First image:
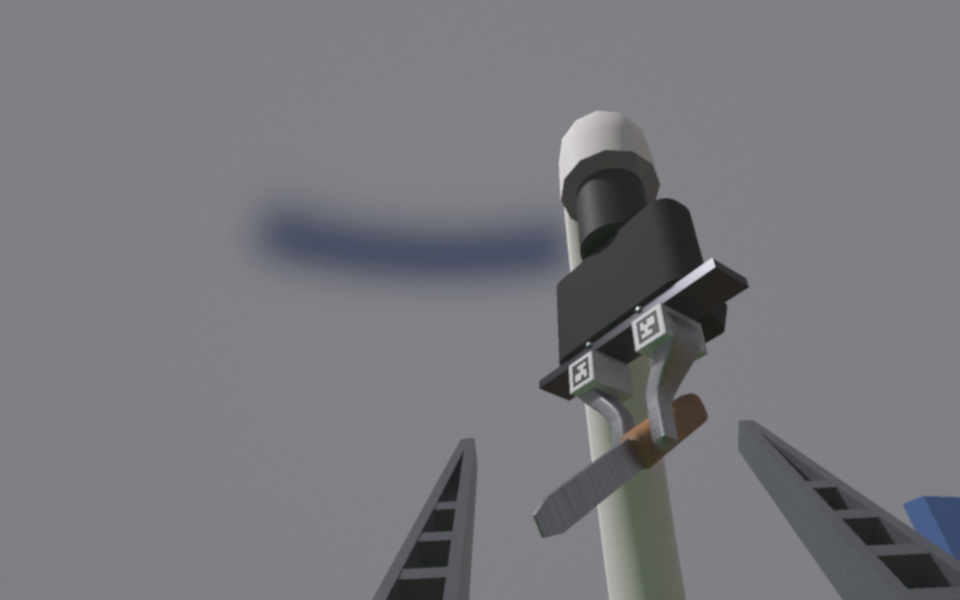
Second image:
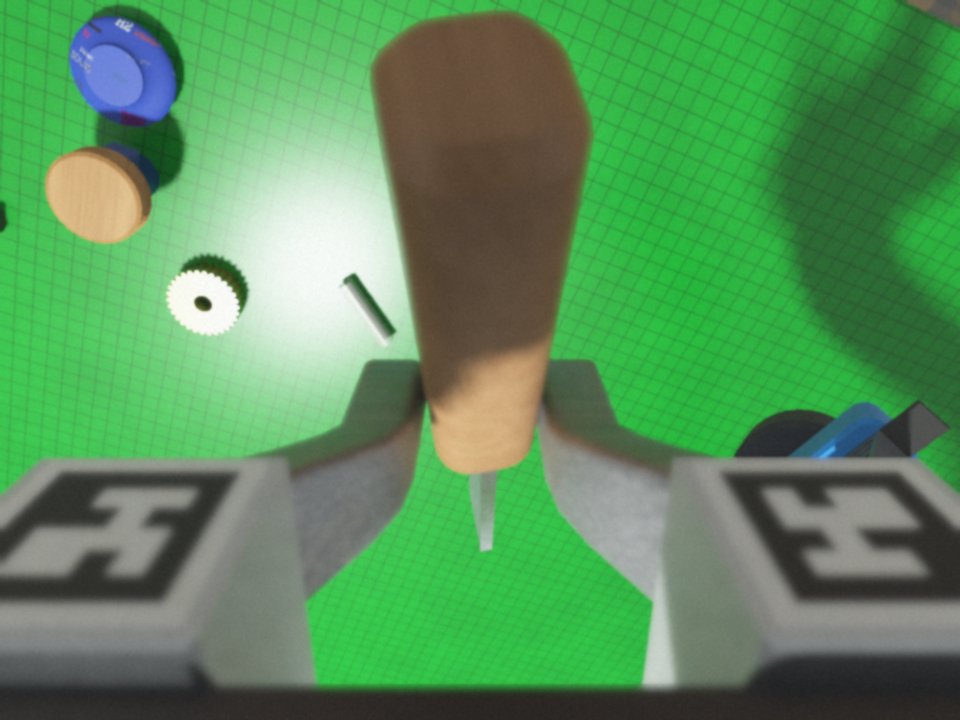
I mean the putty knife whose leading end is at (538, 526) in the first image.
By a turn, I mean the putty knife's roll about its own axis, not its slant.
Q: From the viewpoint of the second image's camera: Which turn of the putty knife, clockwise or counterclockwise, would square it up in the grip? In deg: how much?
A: 11 degrees clockwise
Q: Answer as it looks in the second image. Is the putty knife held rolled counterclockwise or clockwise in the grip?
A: counterclockwise
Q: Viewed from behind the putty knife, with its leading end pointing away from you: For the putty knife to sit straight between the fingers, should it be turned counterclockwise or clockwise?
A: clockwise
